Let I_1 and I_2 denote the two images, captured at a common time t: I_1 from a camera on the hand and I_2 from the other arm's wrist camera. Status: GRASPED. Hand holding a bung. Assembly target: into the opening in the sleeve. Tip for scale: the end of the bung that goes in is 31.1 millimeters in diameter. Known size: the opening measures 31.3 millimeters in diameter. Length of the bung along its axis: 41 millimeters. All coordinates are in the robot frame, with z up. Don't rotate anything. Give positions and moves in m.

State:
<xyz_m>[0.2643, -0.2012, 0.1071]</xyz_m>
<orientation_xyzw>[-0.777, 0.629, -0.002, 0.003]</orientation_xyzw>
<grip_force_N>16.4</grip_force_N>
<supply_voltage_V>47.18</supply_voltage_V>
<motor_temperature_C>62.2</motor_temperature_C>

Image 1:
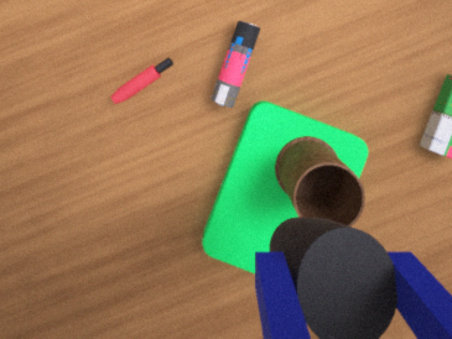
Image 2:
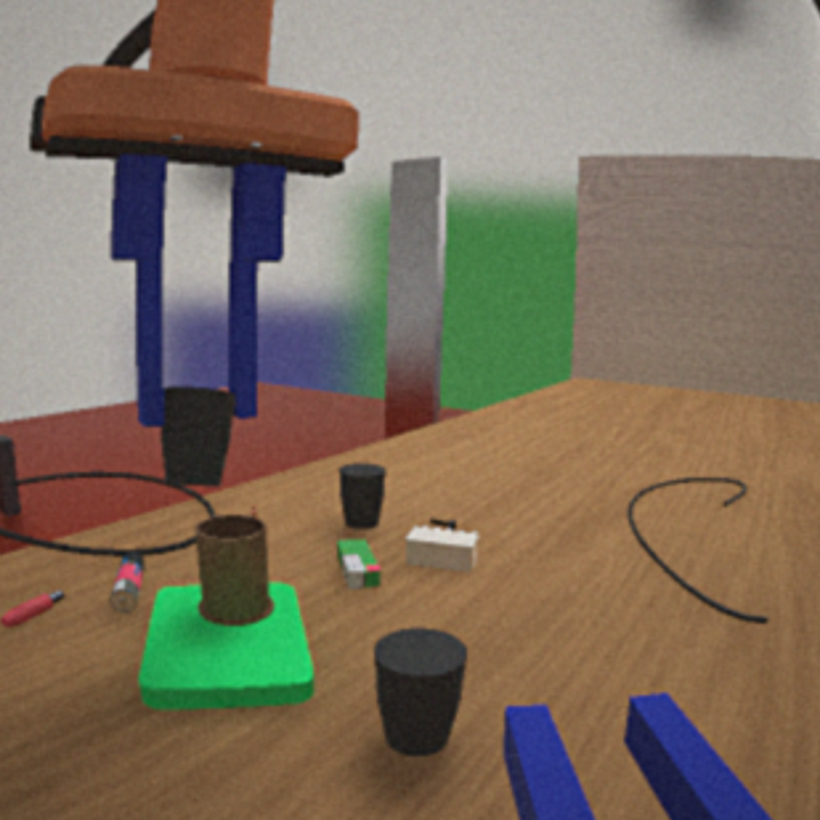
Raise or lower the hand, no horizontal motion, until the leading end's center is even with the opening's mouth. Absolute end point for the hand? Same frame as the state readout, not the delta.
[0.2643, -0.2012, 0.0812]
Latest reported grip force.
16.4 N
